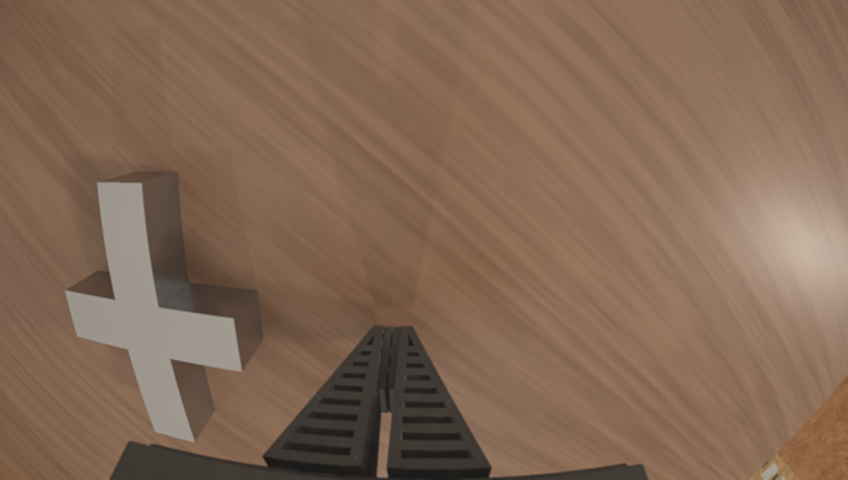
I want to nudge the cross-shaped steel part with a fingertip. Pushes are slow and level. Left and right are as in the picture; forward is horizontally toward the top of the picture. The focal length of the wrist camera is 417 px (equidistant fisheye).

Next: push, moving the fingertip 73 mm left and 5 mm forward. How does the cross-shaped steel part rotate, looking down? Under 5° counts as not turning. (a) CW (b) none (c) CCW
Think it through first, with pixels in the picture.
The push goes from (393, 339) to (188, 314).
In the picture, it goes mostly left.
The center of mass is at (157, 316). Projected to the push's height, it's at (161, 312).
The push's line passes through the center of mass.
Pushing left, through the center of mass, slides it with almost no turn.
Answer: b
